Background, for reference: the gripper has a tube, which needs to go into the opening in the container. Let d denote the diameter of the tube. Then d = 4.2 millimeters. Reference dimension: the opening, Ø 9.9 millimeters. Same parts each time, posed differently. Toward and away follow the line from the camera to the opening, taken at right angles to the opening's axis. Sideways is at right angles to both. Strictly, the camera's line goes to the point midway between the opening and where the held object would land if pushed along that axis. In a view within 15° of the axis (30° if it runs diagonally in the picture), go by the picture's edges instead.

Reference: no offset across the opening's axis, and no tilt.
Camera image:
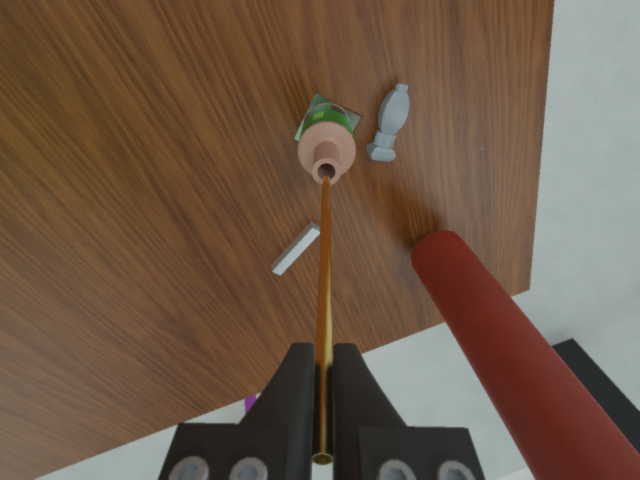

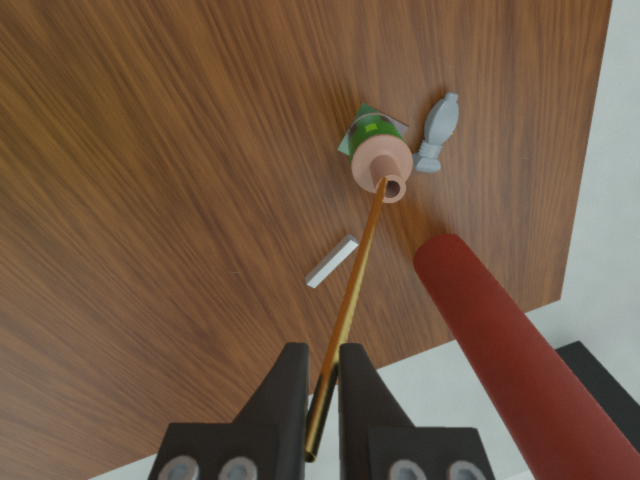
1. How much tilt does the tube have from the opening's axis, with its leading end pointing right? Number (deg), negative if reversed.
13
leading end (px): (383, 180)

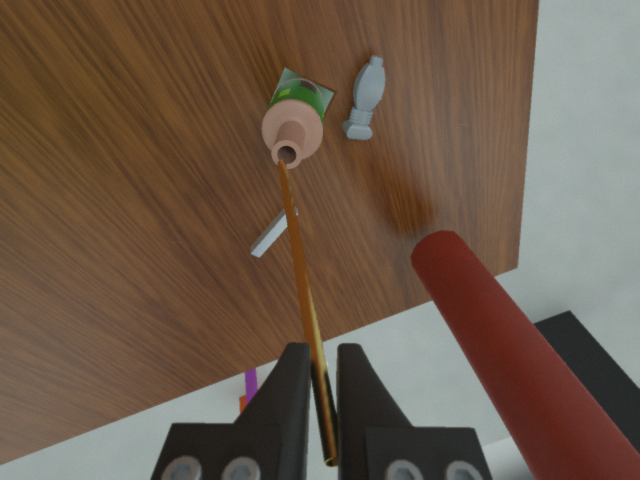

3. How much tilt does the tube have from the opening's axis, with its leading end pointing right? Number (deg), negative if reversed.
-10
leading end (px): (281, 163)

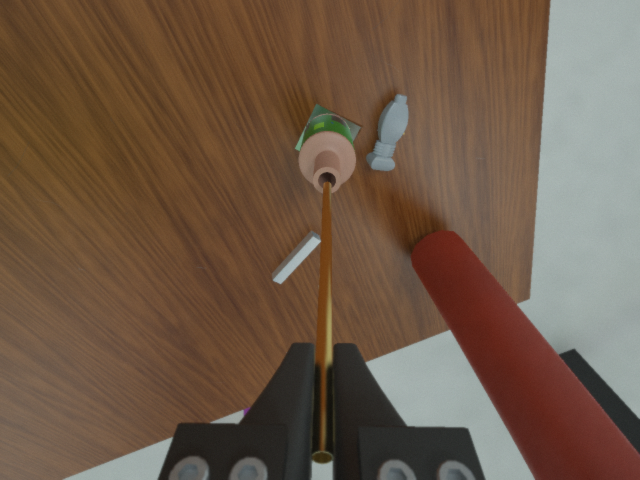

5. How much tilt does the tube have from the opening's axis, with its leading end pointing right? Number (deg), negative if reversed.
0
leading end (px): (327, 185)

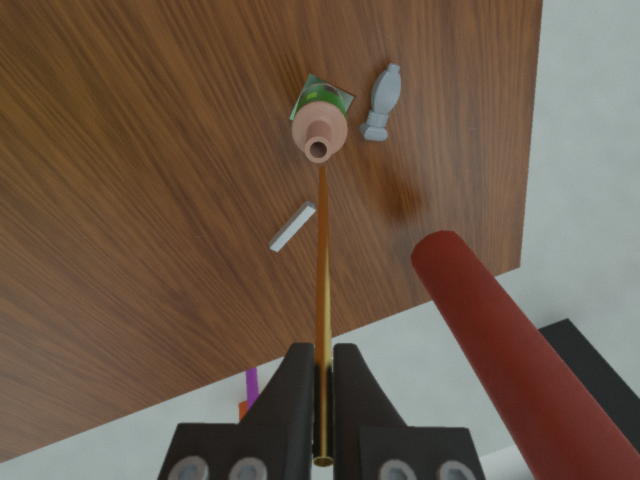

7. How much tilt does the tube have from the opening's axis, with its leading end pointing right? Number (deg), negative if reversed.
-1
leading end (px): (323, 169)

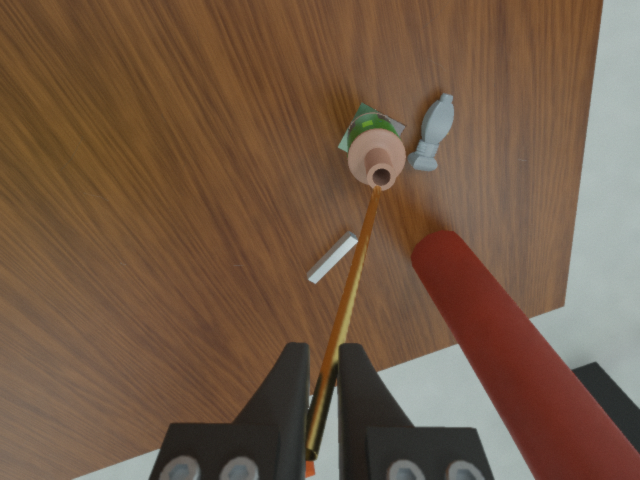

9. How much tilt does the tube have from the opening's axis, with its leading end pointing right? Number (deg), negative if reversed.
10
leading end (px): (377, 189)

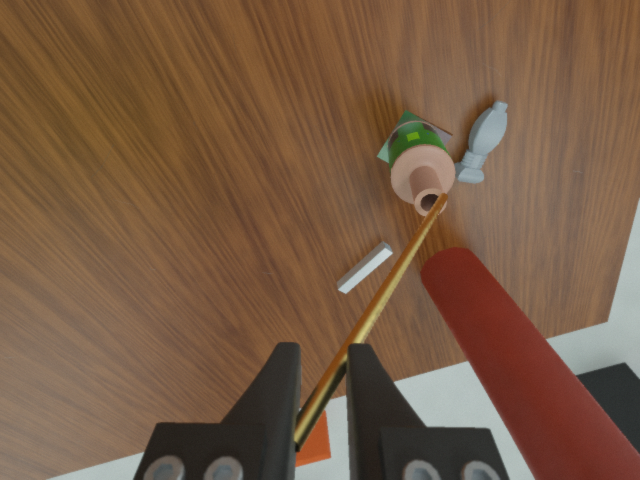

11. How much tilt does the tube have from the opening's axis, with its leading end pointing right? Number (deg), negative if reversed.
18
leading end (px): (443, 197)

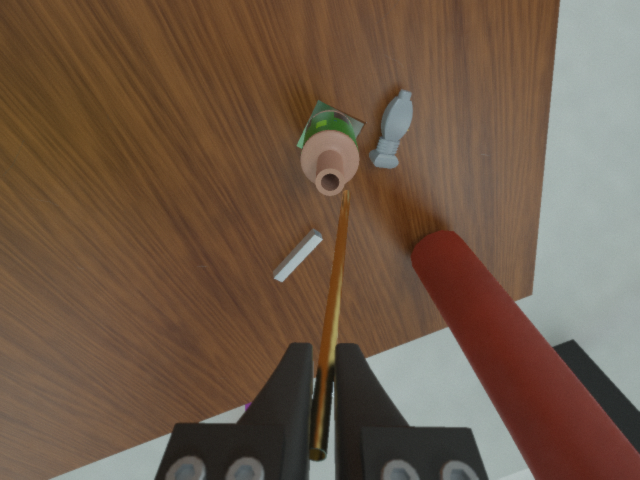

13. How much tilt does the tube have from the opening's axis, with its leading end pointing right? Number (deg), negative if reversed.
5
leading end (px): (346, 193)
